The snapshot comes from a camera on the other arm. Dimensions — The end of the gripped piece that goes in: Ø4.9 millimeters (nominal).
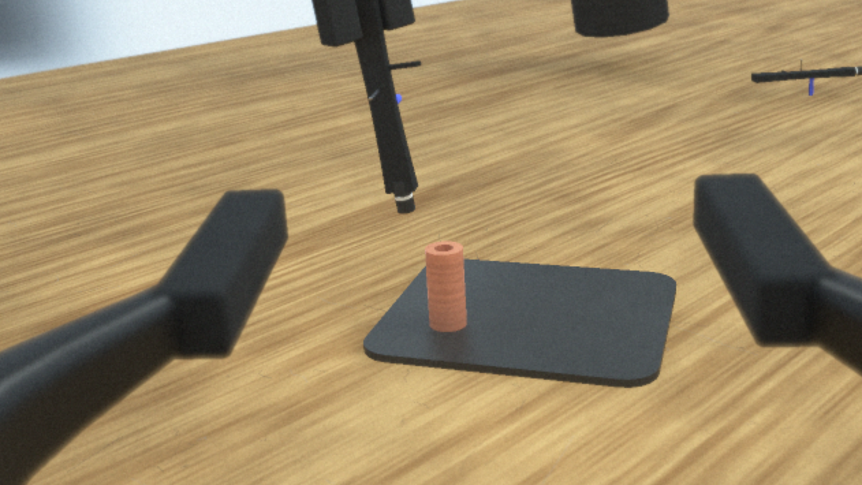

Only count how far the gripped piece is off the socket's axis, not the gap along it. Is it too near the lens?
Yes
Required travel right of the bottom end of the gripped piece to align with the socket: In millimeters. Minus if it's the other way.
9.4
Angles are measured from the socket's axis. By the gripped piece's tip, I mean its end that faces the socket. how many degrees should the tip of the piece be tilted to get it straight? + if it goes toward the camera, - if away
+3°
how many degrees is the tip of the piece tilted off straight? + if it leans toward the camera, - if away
-3°
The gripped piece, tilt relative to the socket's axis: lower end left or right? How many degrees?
Right, 8°
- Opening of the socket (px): [443, 248]
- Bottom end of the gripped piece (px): [406, 210]
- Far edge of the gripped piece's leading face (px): [406, 207]
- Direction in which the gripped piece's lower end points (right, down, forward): [0.19, 0.93, 0.31]
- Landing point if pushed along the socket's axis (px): [409, 257]
